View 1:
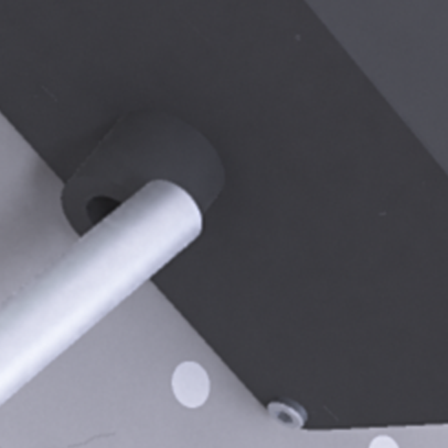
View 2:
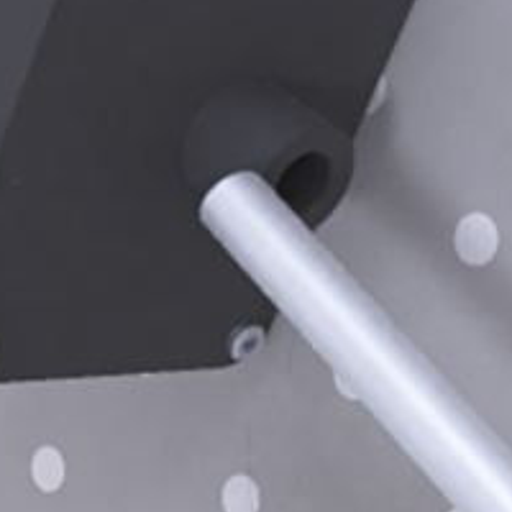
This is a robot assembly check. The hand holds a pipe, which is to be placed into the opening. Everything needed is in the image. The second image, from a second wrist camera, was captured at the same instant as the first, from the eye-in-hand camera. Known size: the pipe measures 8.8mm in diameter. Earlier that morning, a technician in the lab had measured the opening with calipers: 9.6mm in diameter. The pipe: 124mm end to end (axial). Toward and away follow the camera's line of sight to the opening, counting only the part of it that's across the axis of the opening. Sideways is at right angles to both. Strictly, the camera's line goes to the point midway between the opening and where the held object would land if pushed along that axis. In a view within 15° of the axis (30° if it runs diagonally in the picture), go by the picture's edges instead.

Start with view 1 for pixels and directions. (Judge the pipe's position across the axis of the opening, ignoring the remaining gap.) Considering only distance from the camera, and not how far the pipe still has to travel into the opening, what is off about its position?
It is too close to the camera
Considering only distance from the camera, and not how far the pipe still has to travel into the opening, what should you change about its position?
Move it farther from the camera
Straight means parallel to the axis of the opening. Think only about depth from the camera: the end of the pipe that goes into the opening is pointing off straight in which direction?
Away from the camera
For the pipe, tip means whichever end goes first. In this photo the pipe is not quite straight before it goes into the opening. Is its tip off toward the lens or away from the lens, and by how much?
Away from the lens, 4°
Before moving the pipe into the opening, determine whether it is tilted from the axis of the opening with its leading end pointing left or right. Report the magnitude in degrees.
right, 10 degrees
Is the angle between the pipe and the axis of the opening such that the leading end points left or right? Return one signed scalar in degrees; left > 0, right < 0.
-10
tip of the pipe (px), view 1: (171, 210)
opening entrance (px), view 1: (114, 224)
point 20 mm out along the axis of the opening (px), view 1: (33, 326)
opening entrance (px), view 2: (305, 185)
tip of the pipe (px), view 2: (231, 199)
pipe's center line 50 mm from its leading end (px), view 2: (484, 480)
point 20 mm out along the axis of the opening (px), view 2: (410, 260)
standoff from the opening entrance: 3 mm
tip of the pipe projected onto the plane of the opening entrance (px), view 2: (215, 187)
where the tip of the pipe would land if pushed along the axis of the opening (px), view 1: (184, 194)
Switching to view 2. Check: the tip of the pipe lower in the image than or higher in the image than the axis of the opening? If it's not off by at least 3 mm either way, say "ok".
lower
